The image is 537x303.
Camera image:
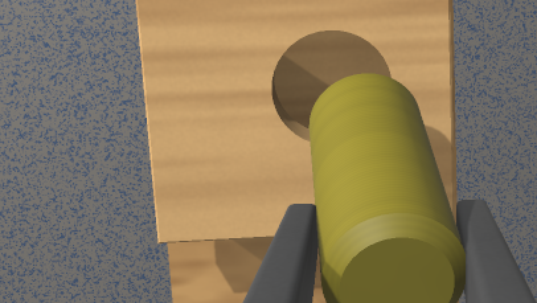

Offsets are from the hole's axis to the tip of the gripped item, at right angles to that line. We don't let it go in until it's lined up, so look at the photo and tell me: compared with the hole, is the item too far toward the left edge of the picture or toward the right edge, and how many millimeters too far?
Toward the right edge, 5.2 mm
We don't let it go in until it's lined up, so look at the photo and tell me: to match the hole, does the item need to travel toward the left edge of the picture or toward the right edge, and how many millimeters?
Toward the left edge, 5.2 mm
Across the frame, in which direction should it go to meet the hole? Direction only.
left
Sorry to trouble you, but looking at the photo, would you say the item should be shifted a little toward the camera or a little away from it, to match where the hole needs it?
toward
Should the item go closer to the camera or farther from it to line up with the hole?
Closer
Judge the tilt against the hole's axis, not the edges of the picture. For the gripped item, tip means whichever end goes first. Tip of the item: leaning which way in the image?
Left
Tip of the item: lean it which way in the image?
Right
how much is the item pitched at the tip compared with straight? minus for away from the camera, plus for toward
+8°
